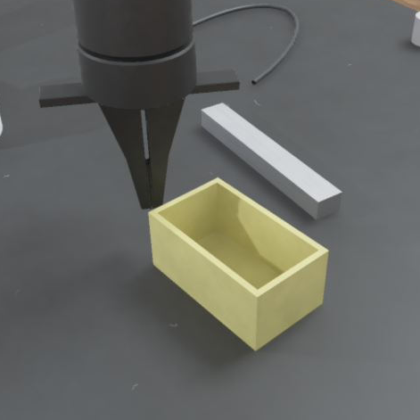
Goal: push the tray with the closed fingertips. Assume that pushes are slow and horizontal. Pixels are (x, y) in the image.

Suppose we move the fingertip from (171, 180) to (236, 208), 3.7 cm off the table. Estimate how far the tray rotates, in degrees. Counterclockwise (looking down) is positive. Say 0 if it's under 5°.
-20
